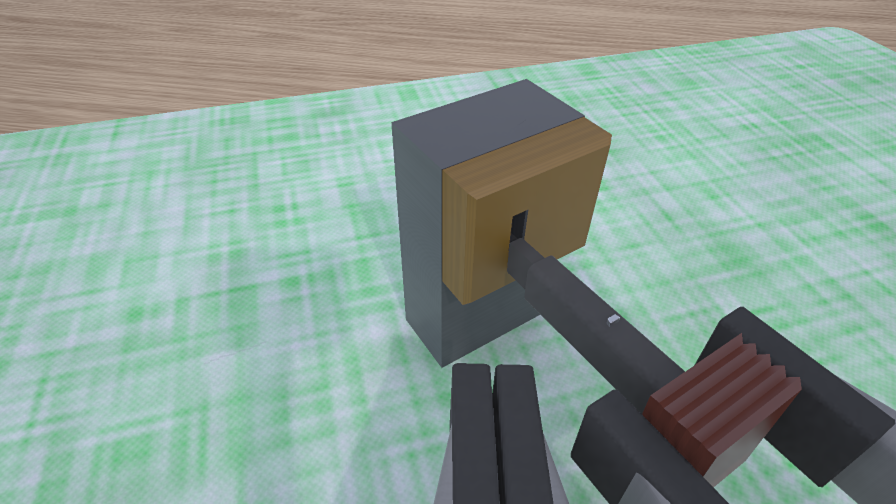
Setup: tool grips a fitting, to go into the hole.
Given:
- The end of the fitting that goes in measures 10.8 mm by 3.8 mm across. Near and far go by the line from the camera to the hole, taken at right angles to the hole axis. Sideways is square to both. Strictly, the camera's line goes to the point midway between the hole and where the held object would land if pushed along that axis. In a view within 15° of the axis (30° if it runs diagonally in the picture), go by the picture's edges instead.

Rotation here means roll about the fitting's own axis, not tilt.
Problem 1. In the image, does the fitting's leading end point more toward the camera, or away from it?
away
